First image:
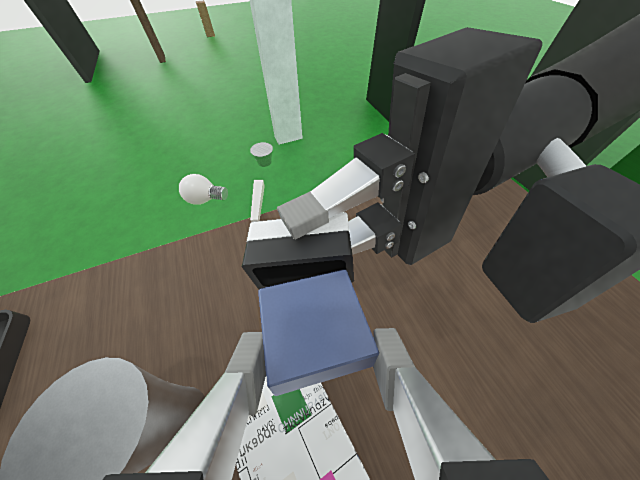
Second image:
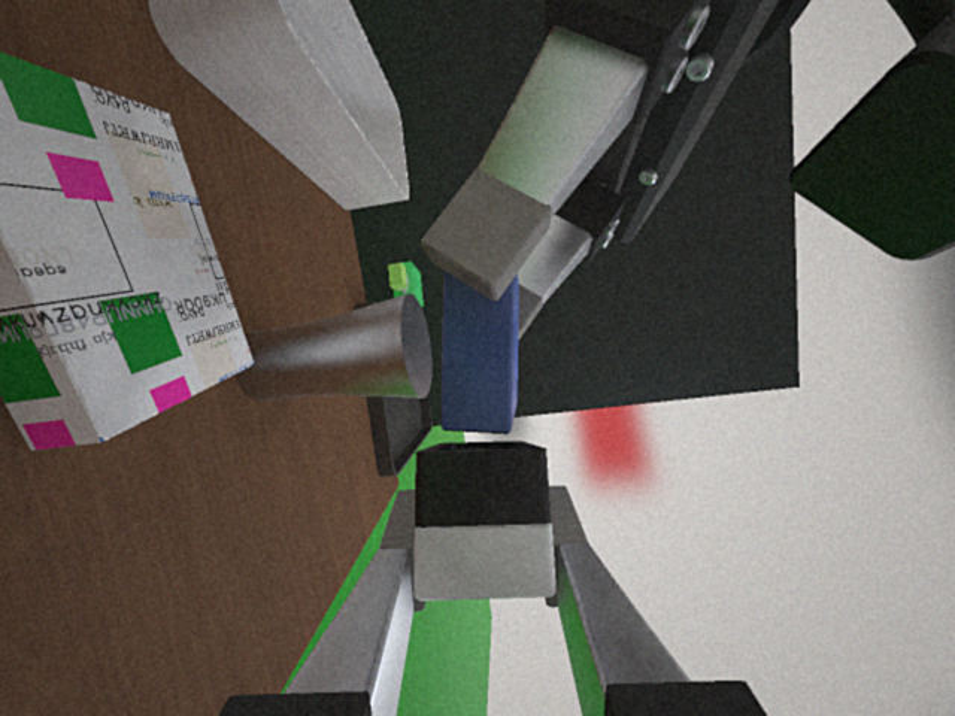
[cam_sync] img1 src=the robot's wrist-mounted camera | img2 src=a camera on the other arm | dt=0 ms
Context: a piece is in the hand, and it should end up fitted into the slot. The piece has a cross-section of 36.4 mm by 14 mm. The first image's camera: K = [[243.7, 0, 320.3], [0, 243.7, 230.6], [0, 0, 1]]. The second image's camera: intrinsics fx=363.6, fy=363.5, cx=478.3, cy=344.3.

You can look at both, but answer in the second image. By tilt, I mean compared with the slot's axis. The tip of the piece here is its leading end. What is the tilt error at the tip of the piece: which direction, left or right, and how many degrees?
Left, 3°

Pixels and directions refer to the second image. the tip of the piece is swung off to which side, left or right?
left

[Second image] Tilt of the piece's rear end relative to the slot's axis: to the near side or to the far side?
Near side

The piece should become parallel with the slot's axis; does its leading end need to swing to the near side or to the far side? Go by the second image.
Near side

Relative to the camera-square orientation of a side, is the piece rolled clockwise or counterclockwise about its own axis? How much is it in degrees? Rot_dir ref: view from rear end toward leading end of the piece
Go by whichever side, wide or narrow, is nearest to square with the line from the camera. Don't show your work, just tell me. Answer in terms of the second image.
6 deg clockwise

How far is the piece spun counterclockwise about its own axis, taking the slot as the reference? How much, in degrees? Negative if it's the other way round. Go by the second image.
-8

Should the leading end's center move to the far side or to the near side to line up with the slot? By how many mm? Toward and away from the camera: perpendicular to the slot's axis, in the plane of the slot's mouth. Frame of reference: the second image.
1.8 mm to the far side
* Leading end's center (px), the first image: (304, 287)
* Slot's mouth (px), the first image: (301, 274)
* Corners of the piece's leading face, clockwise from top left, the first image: (259, 289), (344, 269), (343, 285), (265, 304)
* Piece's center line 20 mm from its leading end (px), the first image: (315, 333)
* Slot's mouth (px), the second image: (480, 444)
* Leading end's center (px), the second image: (485, 414)
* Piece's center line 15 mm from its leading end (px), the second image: (487, 353)
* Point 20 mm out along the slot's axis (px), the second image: (478, 363)
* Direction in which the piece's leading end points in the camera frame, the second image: [-0.02, 1.00, 0.01]
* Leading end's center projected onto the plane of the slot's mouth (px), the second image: (486, 445)
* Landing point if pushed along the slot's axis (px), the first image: (304, 272)

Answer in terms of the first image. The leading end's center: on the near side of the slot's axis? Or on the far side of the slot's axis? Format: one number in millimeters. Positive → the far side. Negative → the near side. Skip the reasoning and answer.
-1.7
